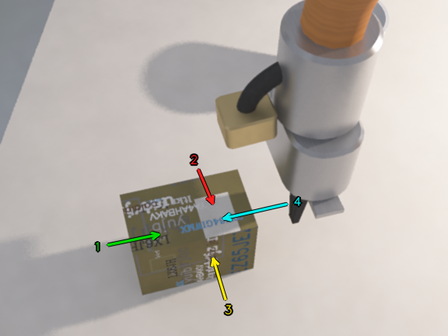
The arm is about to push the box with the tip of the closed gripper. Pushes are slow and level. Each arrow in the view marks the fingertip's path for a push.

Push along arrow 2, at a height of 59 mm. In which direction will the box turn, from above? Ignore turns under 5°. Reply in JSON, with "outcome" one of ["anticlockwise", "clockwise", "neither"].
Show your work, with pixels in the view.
The push goes from (198, 169) to (212, 203).
In the view, it goes mostly down.
The center of mass is at (189, 233). Projected to the push's height, it's at (188, 221).
The push's line passes right of the center of mass.
Pushing down, right of the center of mass, turns it clockwise.
Answer: {"outcome": "clockwise"}
